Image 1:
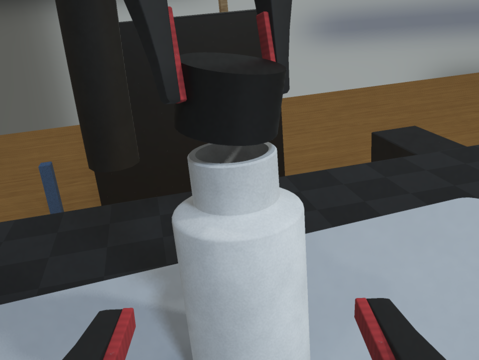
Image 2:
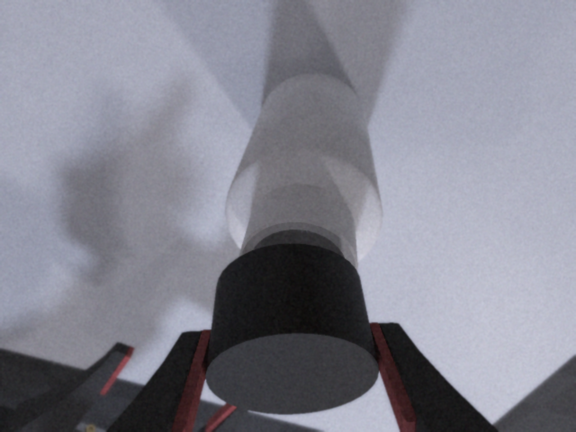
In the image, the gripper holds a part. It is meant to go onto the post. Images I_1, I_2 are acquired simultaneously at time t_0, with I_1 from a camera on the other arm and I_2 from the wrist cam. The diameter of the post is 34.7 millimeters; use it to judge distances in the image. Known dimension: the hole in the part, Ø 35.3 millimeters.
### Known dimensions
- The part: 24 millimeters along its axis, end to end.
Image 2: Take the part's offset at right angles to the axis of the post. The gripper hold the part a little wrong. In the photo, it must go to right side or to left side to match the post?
Right side
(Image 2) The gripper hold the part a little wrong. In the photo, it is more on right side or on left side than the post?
Left side
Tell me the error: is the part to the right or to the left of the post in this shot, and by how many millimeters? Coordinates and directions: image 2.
To the left, 1.6 millimeters
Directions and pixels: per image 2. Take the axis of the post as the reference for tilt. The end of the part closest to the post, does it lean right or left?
It leans left.
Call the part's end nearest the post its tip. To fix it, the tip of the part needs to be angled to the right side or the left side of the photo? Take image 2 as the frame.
It needs to be angled to the right side.
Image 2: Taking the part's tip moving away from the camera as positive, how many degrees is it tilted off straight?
-8°
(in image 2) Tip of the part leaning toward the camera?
Yes
